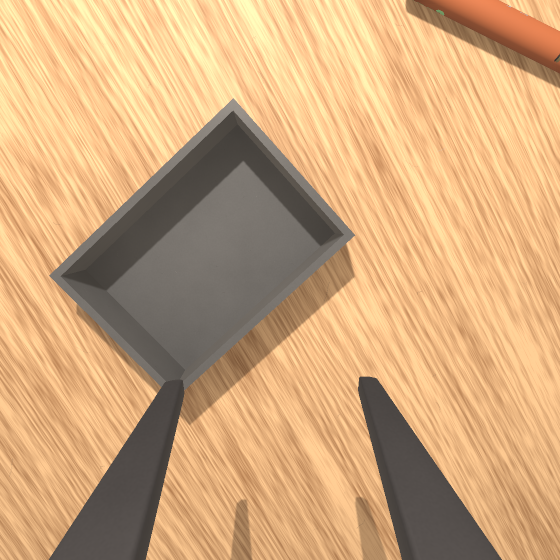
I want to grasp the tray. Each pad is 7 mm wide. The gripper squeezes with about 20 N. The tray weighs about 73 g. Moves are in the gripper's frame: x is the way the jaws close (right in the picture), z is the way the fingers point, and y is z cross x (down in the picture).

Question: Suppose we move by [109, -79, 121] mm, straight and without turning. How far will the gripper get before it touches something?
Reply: All the way
